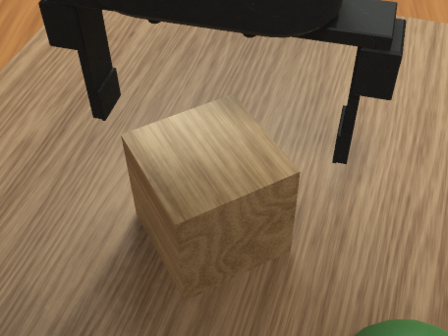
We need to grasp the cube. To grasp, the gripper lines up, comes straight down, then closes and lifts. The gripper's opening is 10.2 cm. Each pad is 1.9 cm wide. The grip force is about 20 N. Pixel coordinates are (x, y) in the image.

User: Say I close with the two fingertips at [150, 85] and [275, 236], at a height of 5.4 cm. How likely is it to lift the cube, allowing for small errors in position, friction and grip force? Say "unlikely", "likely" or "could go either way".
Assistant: could go either way
